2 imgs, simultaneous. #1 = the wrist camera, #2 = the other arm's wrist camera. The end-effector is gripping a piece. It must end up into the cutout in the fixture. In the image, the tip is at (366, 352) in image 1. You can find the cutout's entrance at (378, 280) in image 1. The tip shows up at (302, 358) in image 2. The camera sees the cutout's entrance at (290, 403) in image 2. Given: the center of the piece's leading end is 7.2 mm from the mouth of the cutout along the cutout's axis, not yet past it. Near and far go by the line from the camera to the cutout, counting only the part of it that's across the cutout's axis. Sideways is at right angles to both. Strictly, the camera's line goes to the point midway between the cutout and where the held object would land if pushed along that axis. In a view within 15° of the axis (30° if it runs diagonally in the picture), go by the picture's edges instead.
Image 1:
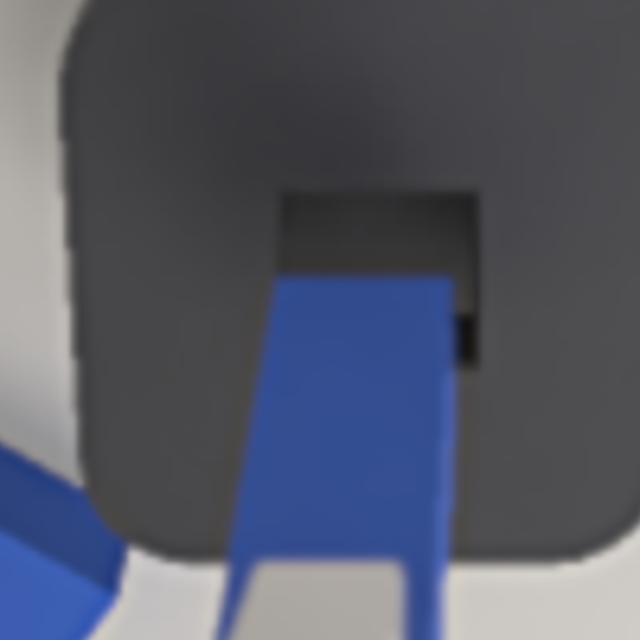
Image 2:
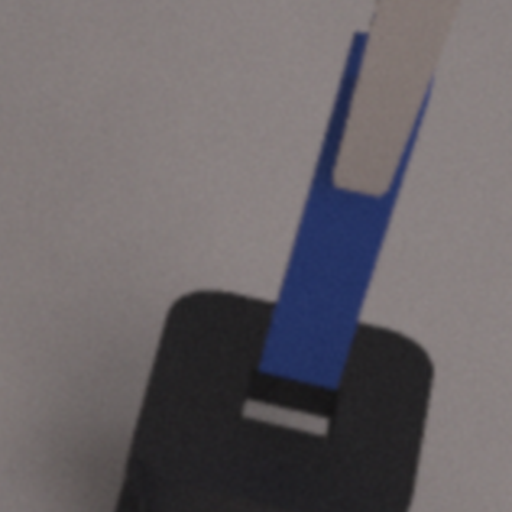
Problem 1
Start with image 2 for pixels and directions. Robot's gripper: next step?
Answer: It's lined up and straight, so slide it straight in.

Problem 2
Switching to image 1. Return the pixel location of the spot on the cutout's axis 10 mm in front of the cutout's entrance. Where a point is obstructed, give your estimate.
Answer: (369, 376)

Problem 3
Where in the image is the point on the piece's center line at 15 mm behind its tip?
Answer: (349, 512)

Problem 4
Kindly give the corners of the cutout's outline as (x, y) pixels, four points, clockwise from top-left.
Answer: (281, 195), (472, 195), (473, 363), (286, 364)

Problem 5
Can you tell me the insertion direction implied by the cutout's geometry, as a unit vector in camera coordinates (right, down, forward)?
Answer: [0.00, -0.33, 0.94]

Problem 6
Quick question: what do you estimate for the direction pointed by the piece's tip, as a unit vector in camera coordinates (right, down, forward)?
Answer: [0.00, -0.33, 0.95]

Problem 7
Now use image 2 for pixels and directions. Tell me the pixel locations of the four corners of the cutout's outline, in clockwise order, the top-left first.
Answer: (254, 366), (339, 386), (327, 441), (241, 421)

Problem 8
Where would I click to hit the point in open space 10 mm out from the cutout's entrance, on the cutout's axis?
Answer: (310, 339)

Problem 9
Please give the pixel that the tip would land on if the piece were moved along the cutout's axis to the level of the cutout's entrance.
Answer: (287, 404)

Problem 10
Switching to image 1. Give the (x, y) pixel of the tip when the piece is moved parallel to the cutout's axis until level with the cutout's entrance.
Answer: (372, 284)
